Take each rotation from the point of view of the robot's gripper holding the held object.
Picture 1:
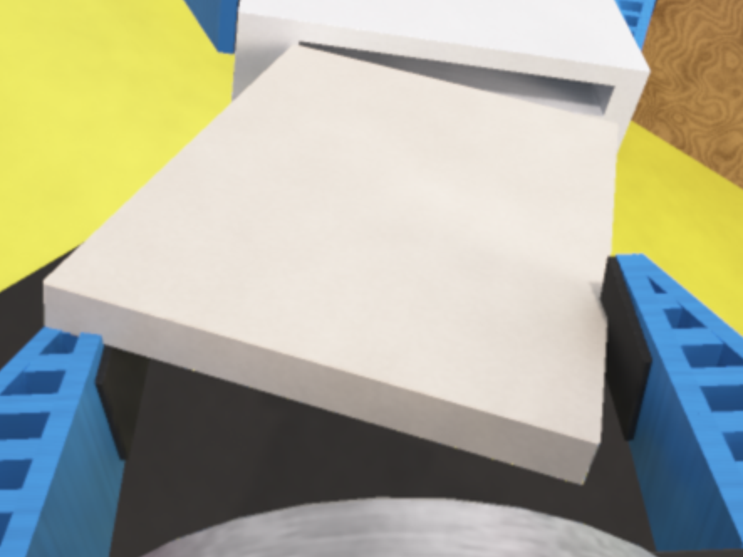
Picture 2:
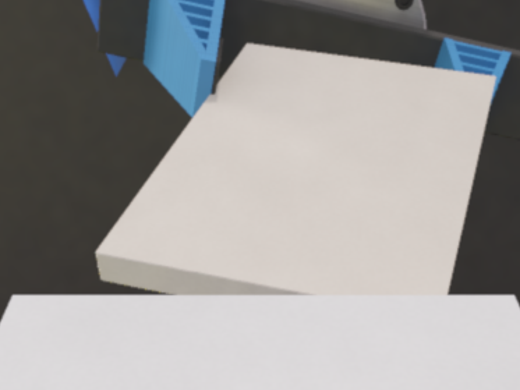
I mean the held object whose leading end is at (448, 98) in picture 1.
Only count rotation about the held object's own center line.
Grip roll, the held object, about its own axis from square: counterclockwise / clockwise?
Clockwise
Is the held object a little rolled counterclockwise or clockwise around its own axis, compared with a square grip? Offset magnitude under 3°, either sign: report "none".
Clockwise
